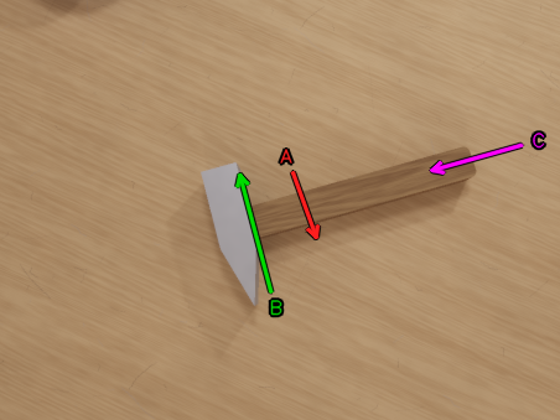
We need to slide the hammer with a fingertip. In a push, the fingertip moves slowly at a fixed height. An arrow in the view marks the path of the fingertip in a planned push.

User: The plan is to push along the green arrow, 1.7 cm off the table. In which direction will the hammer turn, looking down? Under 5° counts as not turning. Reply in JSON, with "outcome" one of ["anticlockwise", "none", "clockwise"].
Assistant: {"outcome": "anticlockwise"}
